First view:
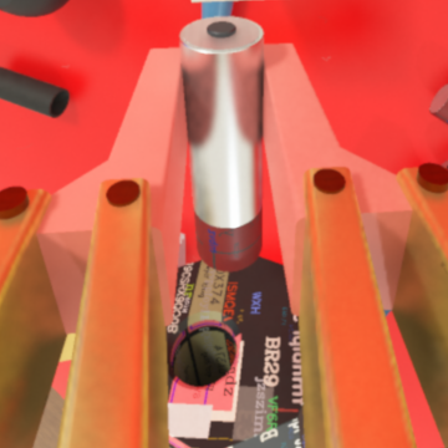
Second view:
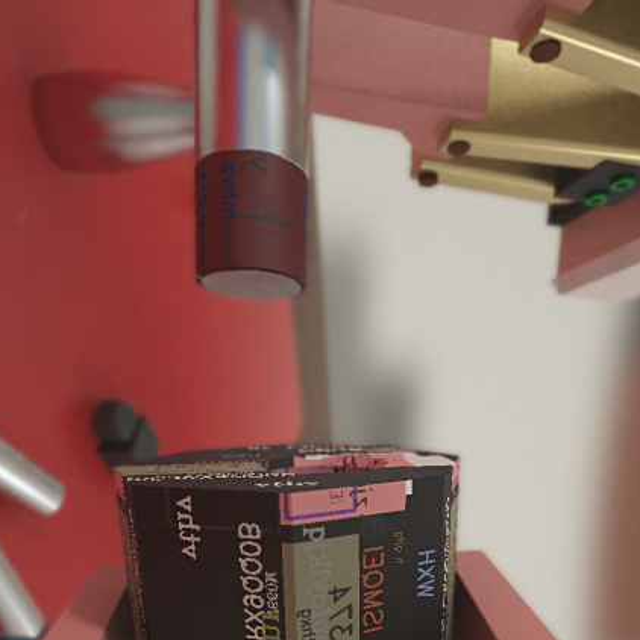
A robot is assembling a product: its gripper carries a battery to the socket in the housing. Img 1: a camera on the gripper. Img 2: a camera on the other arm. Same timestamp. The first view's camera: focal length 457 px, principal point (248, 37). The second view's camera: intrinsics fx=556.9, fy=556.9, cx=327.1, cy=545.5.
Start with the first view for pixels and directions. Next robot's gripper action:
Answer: Swing the battery's rear end 5° to the left and 5° further from the camera, pivoting on its tip. Move the battery 12.6 mm to the left and 6.4 mm nearer to the camera. Then push it straight in.
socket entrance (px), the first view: (203, 347)
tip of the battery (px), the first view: (229, 243)
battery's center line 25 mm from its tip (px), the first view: (227, 174)
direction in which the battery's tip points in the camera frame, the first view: [0.01, 0.90, 0.44]
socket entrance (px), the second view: (320, 463)
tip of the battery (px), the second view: (251, 286)
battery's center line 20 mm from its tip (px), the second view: (252, 154)
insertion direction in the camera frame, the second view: [0.02, 0.96, 0.28]
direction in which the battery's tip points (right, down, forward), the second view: [-0.03, 0.99, 0.17]
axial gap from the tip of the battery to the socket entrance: 28.3 mm
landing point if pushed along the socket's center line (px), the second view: (260, 458)
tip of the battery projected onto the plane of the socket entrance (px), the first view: (241, 314)
